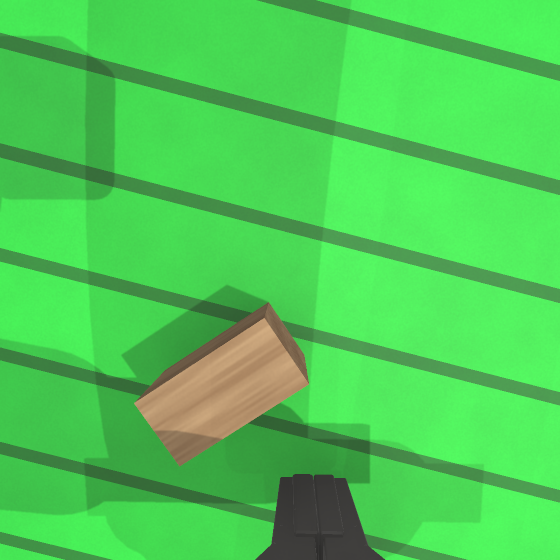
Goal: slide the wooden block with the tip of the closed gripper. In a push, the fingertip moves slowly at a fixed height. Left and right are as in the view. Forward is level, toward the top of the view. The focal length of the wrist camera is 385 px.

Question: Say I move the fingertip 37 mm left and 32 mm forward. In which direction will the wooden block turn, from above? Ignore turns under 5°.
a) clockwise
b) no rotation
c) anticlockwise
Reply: a
